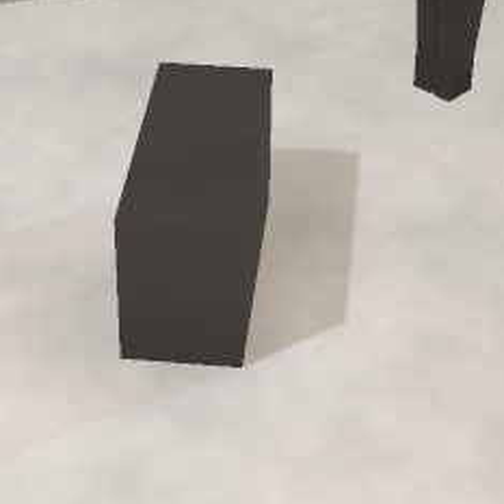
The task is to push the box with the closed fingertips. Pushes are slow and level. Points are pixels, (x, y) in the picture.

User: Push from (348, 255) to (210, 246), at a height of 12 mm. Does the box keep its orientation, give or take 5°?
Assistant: Yes
